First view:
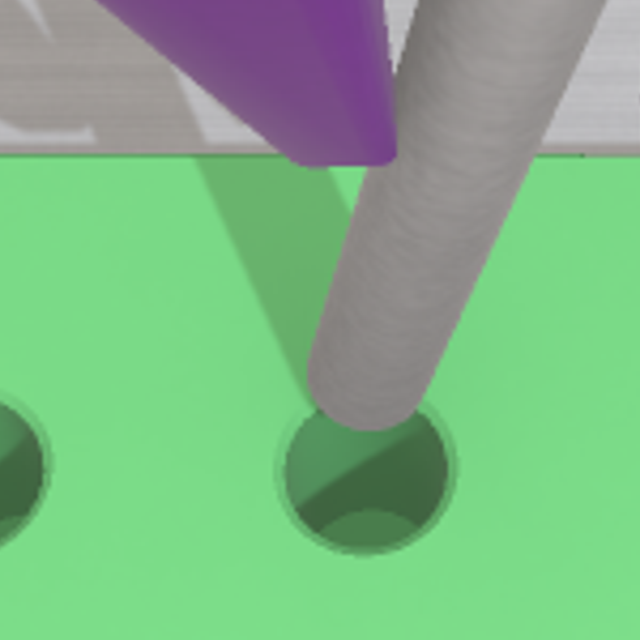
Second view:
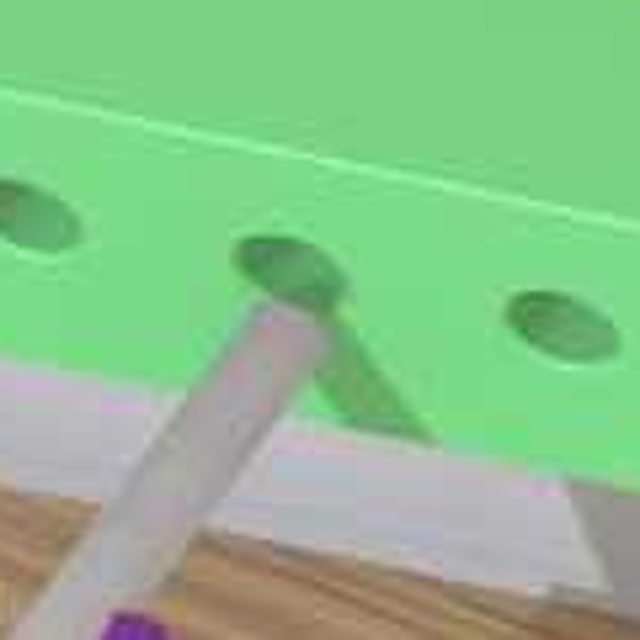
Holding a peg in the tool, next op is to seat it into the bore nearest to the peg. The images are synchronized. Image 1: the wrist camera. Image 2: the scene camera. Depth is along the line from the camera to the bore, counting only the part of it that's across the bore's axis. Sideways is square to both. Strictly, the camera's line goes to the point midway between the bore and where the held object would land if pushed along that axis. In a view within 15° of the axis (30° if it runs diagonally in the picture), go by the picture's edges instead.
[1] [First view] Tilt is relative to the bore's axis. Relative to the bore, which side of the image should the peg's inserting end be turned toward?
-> Right
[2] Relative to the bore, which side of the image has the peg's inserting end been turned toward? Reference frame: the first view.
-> Left
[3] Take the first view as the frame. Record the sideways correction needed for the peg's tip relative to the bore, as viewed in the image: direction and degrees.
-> Right, 9°
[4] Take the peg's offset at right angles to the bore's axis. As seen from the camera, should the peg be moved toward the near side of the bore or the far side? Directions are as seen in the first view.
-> near
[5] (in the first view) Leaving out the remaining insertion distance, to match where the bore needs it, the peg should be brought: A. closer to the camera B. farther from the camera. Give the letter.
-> A
